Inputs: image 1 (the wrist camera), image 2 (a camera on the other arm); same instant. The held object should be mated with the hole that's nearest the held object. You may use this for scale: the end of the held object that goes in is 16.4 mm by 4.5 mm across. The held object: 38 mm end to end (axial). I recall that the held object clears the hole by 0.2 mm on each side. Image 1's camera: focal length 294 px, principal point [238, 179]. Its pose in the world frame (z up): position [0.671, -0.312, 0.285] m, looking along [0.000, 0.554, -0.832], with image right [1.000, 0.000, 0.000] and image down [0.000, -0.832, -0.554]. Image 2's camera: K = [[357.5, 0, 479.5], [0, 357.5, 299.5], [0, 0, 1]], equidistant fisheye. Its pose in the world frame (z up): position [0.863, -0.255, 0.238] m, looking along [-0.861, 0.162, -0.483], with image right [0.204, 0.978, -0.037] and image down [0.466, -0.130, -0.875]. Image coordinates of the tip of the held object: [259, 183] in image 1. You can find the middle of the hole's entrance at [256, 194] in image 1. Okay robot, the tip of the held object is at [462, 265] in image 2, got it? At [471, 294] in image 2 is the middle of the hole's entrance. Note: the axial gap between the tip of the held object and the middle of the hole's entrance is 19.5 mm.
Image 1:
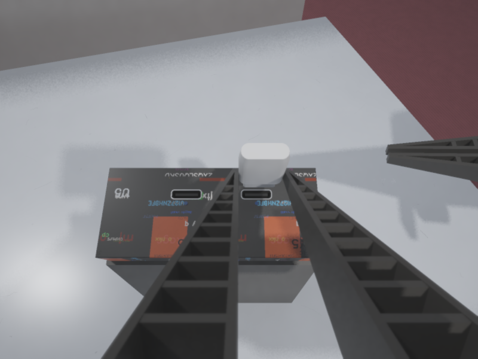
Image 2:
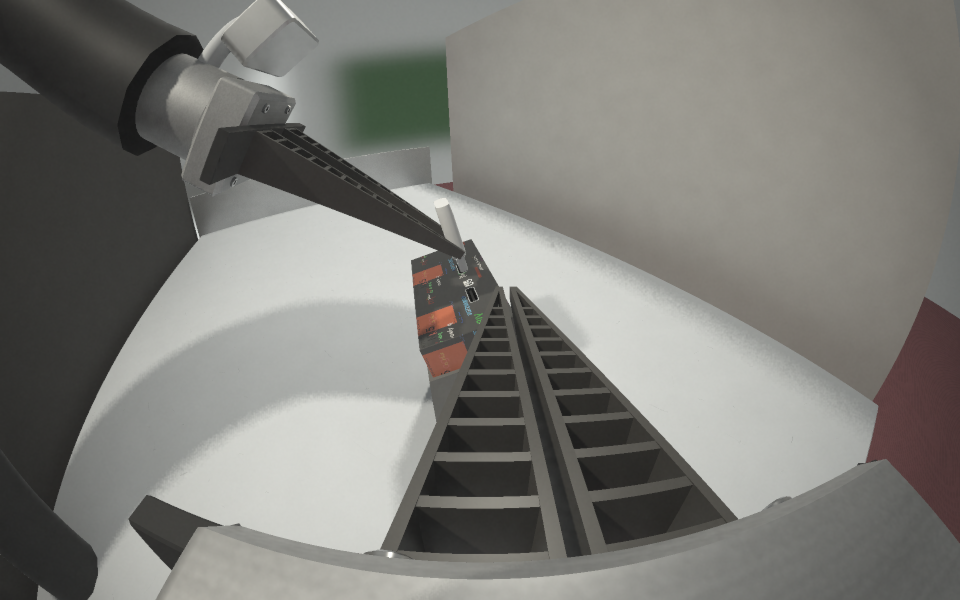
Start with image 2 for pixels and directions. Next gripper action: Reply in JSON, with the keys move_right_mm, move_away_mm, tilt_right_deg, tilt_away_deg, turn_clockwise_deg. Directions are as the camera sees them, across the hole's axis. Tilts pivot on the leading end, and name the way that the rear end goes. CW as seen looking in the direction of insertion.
{"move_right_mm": -0.1, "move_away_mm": 0.2, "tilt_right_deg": 0, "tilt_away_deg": 0, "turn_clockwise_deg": 0}
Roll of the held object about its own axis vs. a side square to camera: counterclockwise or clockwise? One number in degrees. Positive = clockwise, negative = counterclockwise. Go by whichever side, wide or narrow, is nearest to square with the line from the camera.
-2
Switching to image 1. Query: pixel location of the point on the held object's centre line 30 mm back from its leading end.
[263, 159]
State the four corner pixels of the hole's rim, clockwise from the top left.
[241, 190], [271, 190], [271, 198], [241, 198]
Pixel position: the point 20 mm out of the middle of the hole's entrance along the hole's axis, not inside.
[258, 182]
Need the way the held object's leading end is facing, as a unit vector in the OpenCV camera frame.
[0.00, 0.34, 0.94]
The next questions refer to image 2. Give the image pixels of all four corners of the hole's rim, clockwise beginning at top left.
[465, 289], [473, 286], [478, 299], [470, 302]
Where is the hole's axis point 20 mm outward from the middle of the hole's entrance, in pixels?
[461, 264]
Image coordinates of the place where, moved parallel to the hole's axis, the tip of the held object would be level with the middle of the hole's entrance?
[472, 294]
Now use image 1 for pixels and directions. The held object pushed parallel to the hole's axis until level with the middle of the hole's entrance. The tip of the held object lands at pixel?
[256, 194]
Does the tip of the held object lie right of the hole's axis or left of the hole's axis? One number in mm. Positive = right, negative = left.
0.2
